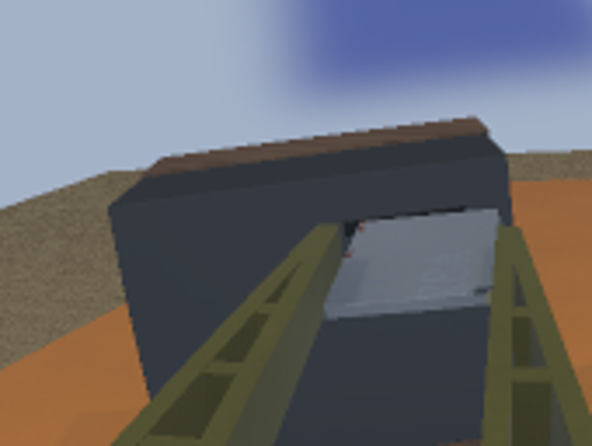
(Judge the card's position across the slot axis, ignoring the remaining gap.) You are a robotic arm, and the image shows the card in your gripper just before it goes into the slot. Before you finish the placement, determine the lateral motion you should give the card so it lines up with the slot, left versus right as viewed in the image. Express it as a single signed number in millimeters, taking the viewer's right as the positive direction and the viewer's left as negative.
-2.9 mm

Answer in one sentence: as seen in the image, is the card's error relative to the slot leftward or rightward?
Its error is rightward.

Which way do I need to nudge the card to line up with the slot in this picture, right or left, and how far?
Left, 2.9 mm

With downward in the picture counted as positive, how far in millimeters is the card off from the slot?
-7.1 mm

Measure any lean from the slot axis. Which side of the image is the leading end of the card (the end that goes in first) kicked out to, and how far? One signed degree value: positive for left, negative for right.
-10°

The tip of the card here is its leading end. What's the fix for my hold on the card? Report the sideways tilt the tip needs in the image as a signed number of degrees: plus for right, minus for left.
-10°

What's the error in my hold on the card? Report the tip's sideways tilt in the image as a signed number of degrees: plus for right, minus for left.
10°

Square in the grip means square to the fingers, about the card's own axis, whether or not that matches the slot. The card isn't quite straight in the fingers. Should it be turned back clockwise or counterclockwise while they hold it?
It should be turned back clockwise, 6 degrees.

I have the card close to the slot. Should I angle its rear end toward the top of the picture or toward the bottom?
Top

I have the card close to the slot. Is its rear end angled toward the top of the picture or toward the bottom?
Bottom
